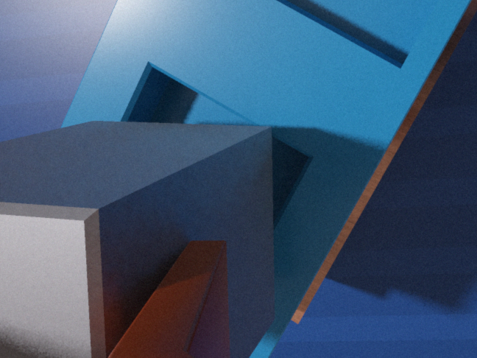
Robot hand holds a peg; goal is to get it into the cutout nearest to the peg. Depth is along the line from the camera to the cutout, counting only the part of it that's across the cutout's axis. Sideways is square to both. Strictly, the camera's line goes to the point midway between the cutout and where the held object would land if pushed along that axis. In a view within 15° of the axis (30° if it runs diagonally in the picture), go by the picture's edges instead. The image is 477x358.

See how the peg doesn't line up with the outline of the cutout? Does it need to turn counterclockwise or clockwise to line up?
clockwise
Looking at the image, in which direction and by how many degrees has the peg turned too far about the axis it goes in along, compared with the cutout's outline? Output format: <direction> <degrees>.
counterclockwise 29
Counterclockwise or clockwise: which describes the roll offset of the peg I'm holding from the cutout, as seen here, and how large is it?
Counterclockwise, 29°.
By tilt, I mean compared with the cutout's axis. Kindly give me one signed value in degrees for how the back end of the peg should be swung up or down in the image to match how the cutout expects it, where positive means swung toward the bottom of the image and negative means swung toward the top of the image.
+2°
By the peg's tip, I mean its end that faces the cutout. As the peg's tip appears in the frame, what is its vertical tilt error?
Tip tilted down
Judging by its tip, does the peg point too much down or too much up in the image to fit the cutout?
down
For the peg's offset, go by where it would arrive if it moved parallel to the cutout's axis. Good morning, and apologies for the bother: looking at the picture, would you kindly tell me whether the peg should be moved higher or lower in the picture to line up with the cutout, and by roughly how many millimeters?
Higher, by 4.3 mm
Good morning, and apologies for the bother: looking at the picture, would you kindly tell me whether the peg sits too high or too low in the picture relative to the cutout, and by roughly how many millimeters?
Too low, by 4.3 mm
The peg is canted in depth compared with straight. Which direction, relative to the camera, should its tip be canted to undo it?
Away from the camera
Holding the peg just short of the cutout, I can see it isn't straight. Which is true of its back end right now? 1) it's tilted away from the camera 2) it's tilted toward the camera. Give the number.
1
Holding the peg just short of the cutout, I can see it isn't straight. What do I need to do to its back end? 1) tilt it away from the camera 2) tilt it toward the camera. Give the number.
2
